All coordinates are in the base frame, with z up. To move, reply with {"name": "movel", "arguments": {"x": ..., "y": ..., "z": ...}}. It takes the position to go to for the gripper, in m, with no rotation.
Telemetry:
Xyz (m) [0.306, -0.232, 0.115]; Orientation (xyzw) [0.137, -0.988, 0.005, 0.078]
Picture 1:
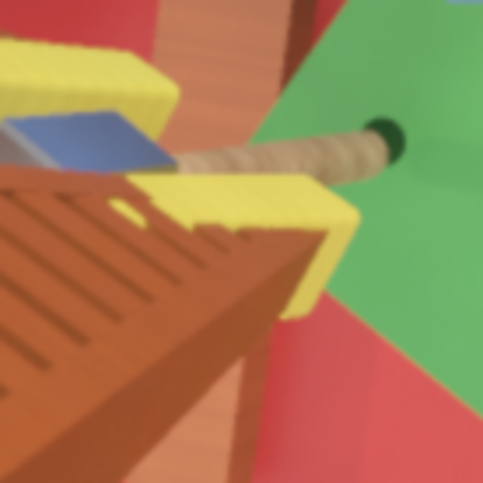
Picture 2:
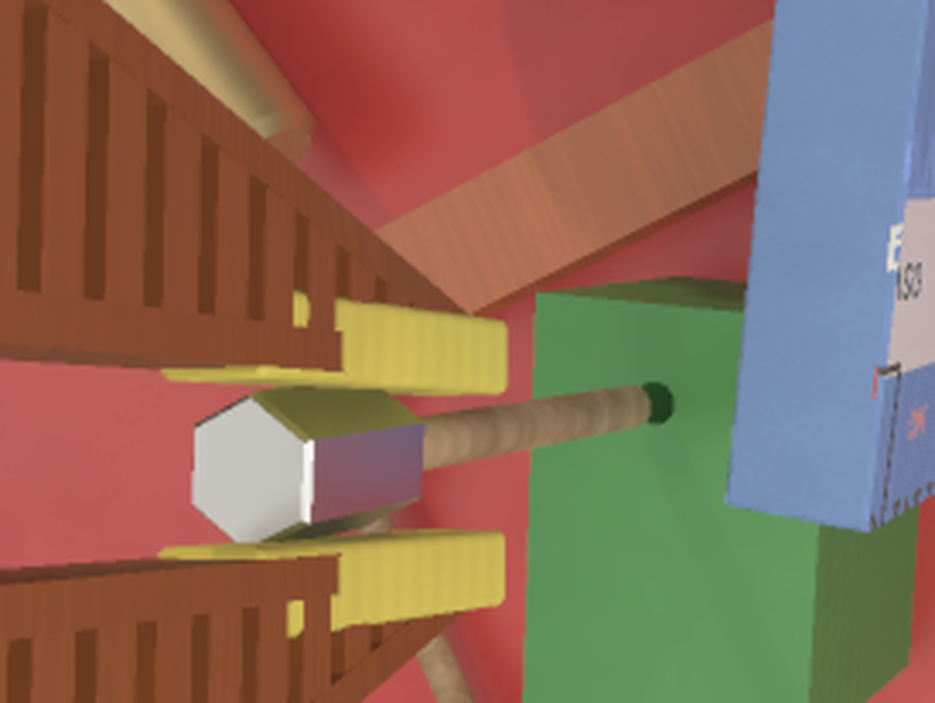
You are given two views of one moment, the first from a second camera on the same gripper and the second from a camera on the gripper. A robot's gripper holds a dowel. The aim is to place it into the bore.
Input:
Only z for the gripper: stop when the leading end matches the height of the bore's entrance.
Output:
{"name": "movel", "arguments": {"x": 0.306, "y": -0.232, "z": 0.112}}

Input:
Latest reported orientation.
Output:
[0.137, -0.988, 0.005, 0.078]

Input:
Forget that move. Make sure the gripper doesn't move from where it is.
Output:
{"name": "movel", "arguments": {"x": 0.306, "y": -0.232, "z": 0.115}}
